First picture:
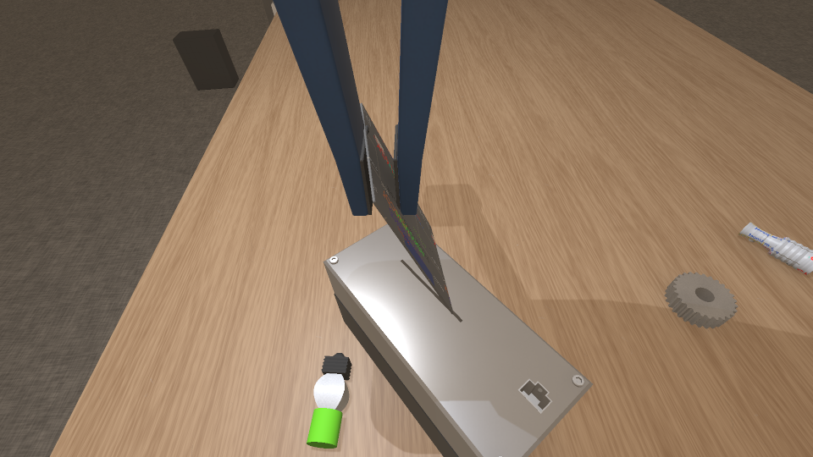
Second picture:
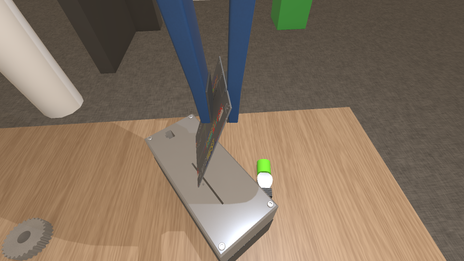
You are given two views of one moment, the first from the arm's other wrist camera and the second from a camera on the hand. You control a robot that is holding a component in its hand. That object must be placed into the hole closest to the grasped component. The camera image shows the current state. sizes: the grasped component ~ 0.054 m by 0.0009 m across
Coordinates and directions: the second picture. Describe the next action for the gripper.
Tilt the component's upper end 19° left, pivoting on its bottom. Turn it 30° counterclockwise, as seen from its upper end. Shift the component 3 mm right and 8 mm closer to the camera. Then guide it straight in.
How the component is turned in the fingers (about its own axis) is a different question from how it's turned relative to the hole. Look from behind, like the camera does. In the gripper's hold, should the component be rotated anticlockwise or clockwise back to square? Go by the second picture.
It should be rotated clockwise by 10 degrees.
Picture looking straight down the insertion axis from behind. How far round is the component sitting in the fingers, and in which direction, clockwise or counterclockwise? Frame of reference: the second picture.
10° counterclockwise
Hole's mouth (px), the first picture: [429, 288]
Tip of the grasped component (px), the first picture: [440, 267]
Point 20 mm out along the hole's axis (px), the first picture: [429, 268]
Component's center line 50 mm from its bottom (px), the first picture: [405, 209]
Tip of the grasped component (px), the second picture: [197, 159]
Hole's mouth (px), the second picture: [206, 182]
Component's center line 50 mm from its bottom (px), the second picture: [210, 120]
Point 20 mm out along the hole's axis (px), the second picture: [204, 172]
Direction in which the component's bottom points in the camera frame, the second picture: [-0.31, 0.67, 0.67]
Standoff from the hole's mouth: 31 mm
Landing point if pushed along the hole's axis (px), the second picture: [201, 175]
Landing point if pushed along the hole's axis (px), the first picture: [439, 298]
